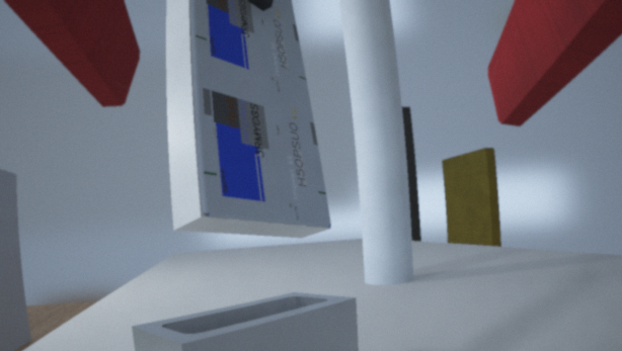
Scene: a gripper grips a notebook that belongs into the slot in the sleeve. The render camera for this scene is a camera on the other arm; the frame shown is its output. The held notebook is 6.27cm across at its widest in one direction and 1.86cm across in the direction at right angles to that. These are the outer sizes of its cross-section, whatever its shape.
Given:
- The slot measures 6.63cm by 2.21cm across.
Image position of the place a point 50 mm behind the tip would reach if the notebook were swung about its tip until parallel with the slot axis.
(252, 95)

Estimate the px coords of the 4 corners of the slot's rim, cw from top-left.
(157, 325), (293, 295), (332, 299), (189, 335)

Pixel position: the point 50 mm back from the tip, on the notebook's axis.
(246, 107)

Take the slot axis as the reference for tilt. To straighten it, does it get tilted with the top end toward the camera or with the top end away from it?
Top toward

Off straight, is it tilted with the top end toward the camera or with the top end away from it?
Top away

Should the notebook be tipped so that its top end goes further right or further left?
right

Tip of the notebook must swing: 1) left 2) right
1

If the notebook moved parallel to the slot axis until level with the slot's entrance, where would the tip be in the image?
(266, 311)

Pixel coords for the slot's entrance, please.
(250, 312)

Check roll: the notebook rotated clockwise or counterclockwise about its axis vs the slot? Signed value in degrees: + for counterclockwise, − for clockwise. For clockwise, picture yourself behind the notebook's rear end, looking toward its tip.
2.1

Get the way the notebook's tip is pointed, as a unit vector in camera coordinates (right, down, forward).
[0.14, 0.97, -0.18]

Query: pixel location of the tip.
(260, 229)

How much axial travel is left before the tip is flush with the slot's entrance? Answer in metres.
0.0303 m
